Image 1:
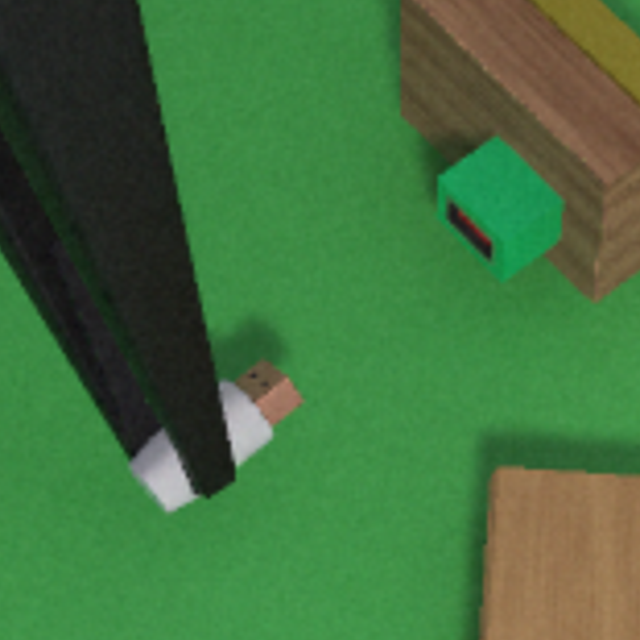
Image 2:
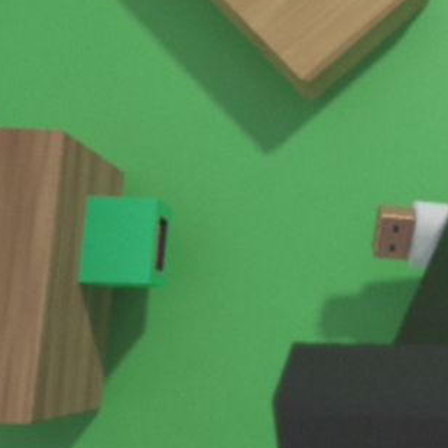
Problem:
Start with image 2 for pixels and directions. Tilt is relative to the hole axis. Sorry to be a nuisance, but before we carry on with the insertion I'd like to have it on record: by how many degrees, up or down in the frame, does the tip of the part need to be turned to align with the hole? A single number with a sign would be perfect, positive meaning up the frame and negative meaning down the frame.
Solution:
-3°
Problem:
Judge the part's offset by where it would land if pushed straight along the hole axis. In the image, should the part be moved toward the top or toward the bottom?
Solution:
Bottom
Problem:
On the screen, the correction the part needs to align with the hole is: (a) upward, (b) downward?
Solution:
(b) downward
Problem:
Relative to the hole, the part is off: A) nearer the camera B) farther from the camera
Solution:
A
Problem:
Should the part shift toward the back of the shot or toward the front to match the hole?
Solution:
Toward the back
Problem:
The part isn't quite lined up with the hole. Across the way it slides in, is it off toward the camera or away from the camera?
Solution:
toward
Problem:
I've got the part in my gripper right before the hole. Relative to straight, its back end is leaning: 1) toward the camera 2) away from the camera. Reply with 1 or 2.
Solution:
2
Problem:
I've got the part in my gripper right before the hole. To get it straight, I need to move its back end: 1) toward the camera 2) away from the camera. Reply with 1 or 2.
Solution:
1
